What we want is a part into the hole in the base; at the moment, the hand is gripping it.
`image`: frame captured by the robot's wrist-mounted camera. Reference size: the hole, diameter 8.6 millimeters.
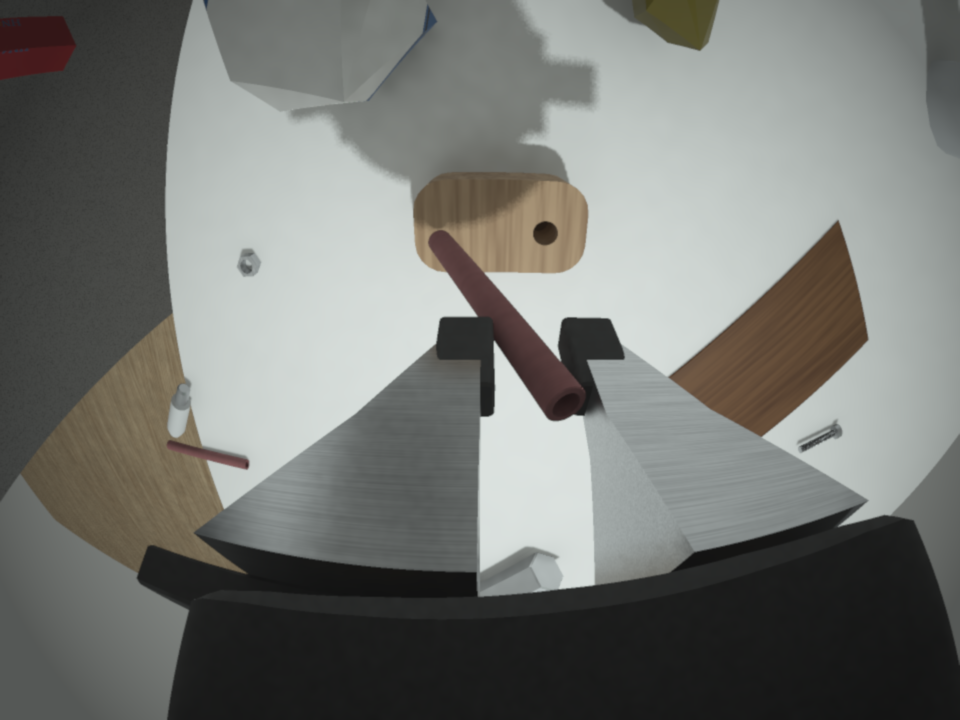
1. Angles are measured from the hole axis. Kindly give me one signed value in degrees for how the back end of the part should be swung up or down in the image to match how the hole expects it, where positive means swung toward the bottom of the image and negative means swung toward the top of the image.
-5°

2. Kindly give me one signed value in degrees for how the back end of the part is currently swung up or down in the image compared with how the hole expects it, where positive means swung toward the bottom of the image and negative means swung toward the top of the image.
+5°

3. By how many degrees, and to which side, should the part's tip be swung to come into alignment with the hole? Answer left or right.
21 degrees, right

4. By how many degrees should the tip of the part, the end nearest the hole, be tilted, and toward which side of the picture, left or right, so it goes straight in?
21° to the right

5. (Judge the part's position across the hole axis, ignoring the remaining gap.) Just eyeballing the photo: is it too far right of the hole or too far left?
It's too far left.

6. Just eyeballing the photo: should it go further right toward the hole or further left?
It should go further right.
